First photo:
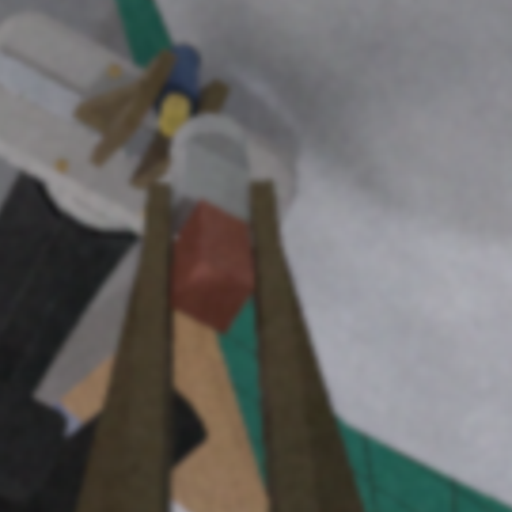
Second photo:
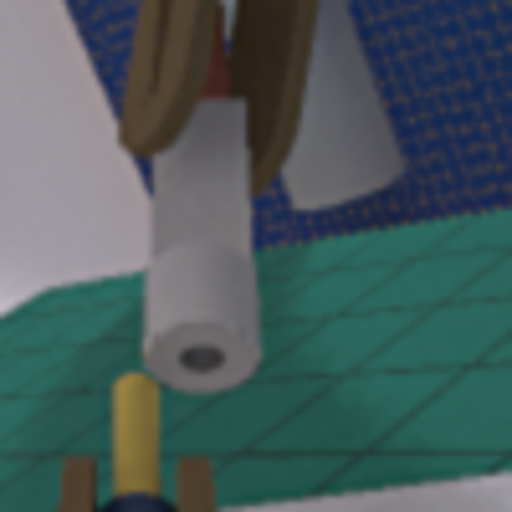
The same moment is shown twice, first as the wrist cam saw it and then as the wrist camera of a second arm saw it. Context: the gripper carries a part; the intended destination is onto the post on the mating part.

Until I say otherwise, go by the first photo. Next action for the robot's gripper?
Swing the part's back end 4° toward the top of the picture, pivoting on its leading end. Shift the part 7.7 mm to the left and 5.2 mm toward the top of the picture. Then slide it straight on.
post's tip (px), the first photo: (173,123)
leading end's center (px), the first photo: (209,150)
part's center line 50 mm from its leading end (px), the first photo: (211,232)
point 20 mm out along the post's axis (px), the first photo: (170,143)
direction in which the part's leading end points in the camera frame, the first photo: [-0.03, -0.26, 0.96]
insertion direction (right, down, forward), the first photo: [-0.03, -0.20, 0.98]
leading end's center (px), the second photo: (202,359)
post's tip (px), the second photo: (135,382)
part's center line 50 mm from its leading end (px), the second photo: (198,113)
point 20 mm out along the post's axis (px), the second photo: (134,277)
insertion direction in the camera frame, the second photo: [0.02, 0.78, -0.62]
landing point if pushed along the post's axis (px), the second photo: (203,378)
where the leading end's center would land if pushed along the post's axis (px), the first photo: (209,147)
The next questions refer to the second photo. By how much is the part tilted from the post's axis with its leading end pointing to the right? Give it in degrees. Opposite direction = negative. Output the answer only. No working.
-2
